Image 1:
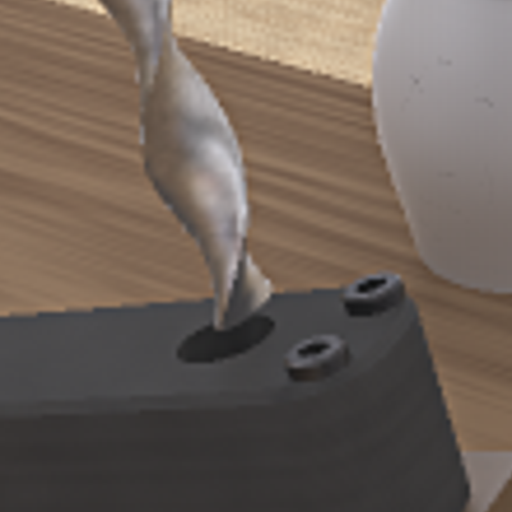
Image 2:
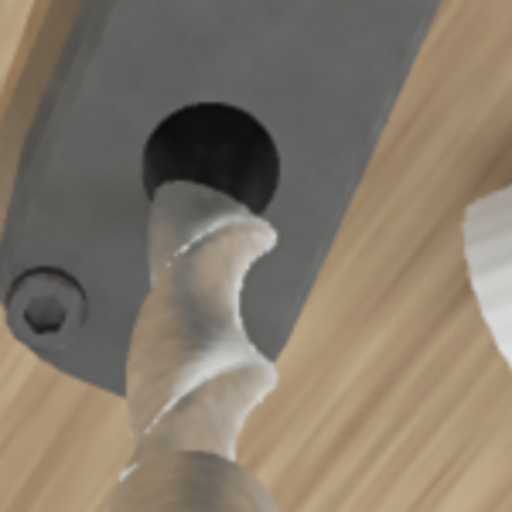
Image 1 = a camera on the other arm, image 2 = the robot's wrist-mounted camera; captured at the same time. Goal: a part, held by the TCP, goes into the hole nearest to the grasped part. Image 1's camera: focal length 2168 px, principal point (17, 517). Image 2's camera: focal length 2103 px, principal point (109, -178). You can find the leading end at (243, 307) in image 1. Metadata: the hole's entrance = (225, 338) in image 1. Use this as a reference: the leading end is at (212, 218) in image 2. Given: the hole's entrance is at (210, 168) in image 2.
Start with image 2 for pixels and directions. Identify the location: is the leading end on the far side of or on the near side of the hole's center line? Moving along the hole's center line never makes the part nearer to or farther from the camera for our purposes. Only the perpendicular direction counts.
far side
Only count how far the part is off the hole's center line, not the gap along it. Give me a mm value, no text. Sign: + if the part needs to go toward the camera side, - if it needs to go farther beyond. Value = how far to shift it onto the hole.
3.1
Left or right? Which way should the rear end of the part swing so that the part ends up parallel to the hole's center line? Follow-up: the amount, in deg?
right, 2 degrees
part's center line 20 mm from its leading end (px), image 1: (185, 140)
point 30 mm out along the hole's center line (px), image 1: (137, 83)
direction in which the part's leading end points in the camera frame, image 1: [0.35, 0.82, 0.45]
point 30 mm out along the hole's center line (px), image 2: (216, 320)
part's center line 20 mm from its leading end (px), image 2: (205, 321)
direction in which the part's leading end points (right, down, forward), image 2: [0.07, -0.17, 0.98]
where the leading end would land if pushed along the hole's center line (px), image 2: (212, 205)
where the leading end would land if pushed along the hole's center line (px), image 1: (252, 331)
